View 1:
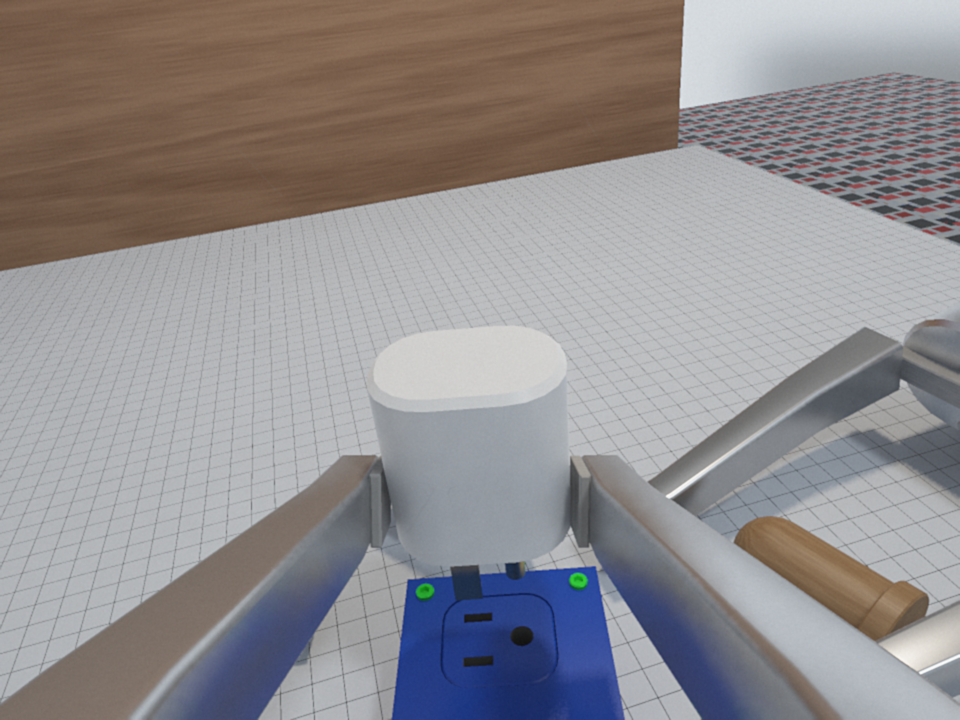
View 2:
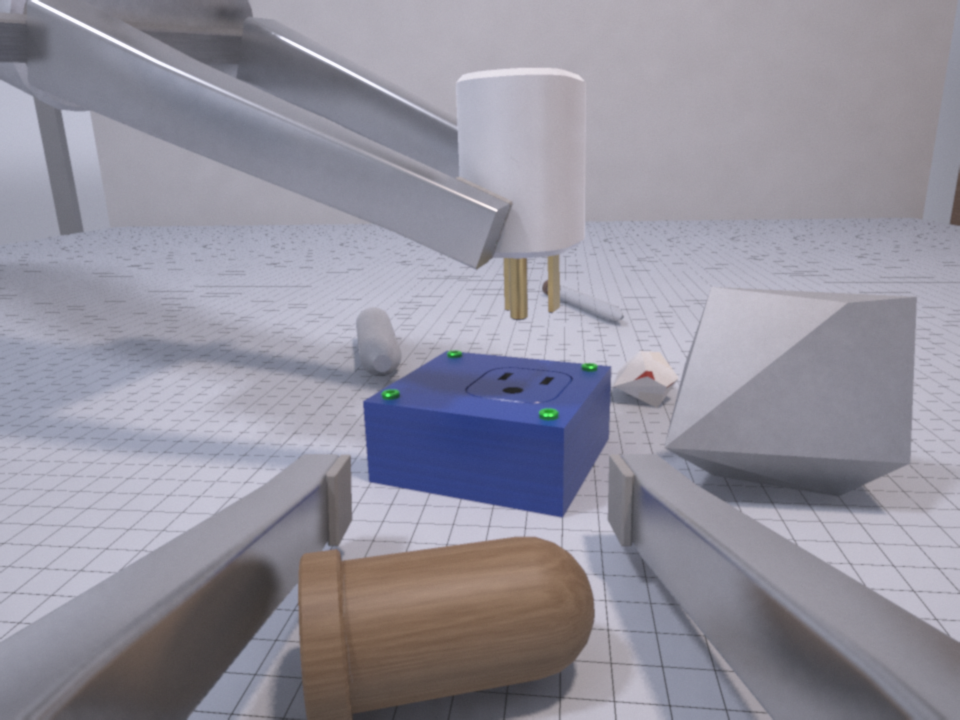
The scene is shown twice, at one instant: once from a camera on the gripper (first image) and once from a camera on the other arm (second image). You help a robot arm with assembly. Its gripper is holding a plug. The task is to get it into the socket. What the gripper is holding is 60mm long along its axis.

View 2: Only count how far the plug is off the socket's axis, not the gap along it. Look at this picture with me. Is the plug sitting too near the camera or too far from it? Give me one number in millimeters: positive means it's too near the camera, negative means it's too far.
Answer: +1 mm
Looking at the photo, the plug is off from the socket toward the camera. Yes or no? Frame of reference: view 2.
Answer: Yes
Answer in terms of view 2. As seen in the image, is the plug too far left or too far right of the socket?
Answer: Too far right
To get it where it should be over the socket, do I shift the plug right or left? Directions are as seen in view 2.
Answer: left
